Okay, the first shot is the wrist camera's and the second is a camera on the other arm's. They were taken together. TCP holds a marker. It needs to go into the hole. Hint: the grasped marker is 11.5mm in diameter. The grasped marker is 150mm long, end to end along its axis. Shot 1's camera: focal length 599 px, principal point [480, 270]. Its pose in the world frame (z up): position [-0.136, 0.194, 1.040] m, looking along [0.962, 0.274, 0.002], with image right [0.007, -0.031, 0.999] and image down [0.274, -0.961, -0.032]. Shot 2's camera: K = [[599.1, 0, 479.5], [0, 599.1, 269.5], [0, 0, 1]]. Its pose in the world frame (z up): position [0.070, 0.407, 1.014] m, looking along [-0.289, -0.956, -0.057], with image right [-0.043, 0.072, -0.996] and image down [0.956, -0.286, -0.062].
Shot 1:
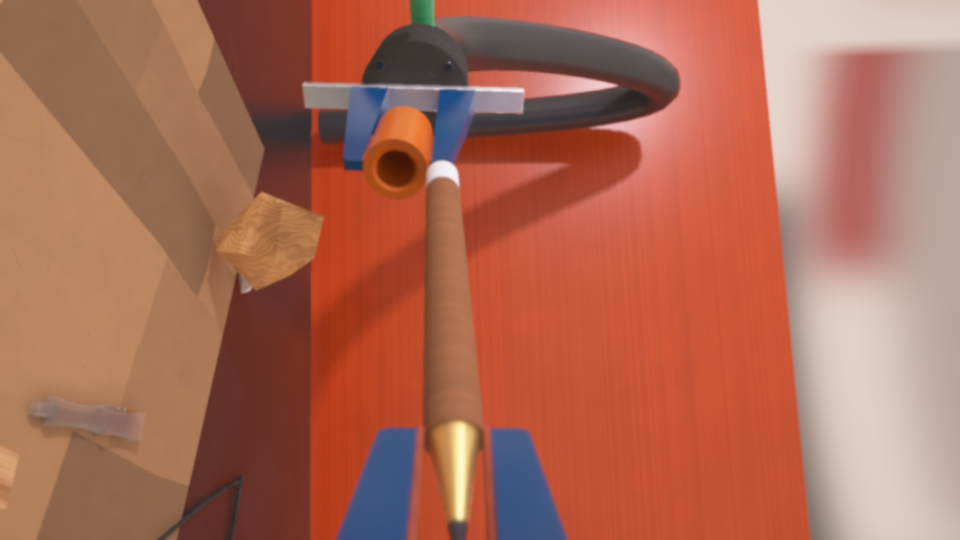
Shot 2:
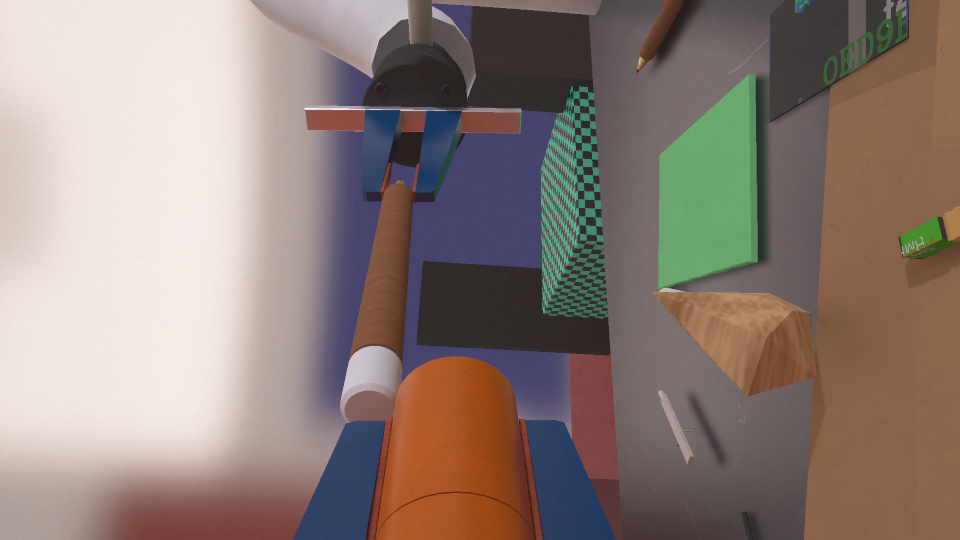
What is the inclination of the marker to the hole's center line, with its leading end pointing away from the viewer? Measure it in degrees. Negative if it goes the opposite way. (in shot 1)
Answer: -1
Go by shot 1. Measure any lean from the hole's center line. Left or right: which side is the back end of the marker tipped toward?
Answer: Right
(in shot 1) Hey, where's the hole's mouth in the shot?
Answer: [395, 170]
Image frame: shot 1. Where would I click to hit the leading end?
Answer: [441, 174]
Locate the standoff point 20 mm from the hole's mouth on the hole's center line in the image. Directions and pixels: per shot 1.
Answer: [389, 192]
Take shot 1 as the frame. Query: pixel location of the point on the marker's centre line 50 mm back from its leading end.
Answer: [444, 241]
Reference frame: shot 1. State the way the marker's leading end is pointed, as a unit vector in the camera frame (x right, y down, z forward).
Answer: [-0.07, -0.52, 0.85]
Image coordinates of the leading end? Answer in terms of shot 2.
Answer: [369, 410]
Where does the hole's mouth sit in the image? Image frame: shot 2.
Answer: [455, 406]
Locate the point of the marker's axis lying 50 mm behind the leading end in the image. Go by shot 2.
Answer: [385, 290]
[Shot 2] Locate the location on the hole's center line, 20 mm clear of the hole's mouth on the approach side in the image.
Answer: [456, 347]
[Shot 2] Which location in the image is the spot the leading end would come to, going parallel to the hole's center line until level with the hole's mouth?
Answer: [369, 411]
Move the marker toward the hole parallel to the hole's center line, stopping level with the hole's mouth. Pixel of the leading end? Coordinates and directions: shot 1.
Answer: [441, 174]
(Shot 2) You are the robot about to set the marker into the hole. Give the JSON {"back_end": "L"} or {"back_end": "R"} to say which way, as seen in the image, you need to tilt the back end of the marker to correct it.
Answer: {"back_end": "R"}
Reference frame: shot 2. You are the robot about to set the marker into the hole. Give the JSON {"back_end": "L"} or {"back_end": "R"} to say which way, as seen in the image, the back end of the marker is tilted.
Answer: {"back_end": "L"}
